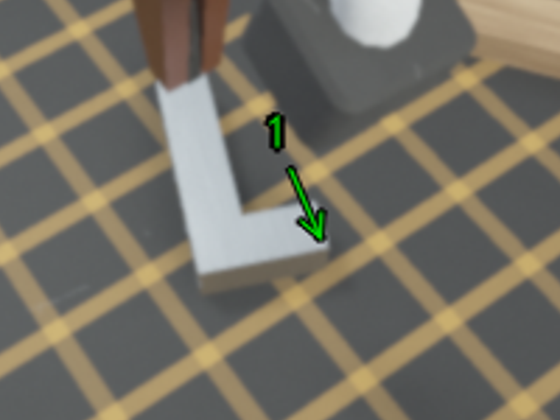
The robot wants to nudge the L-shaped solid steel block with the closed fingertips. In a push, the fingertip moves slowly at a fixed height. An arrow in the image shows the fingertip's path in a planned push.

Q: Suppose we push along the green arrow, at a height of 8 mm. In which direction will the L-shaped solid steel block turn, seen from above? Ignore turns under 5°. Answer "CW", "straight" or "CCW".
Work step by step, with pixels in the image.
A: The push goes from [290, 169] to [320, 237].
In the image, it goes mostly down.
The center of mass is at [222, 194].
The push's line passes right of the center of mass.
Pushing down, right of the center of mass, turns it clockwise.
Answer: CW
